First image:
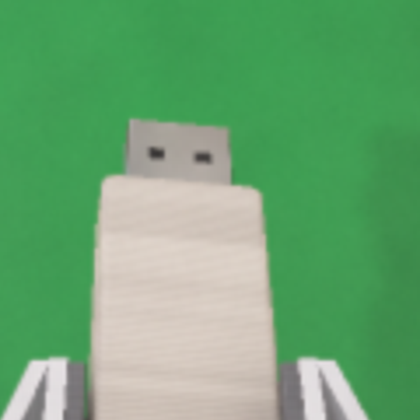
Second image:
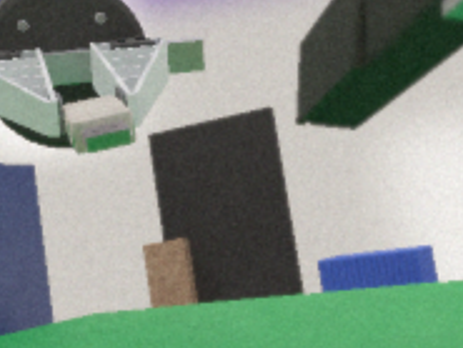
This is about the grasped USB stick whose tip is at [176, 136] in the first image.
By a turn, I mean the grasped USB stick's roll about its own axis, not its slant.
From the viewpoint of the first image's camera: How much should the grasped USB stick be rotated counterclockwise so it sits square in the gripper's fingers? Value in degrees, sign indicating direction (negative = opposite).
+7
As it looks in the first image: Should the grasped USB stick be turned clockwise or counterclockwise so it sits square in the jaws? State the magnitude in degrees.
Counterclockwise, 7°
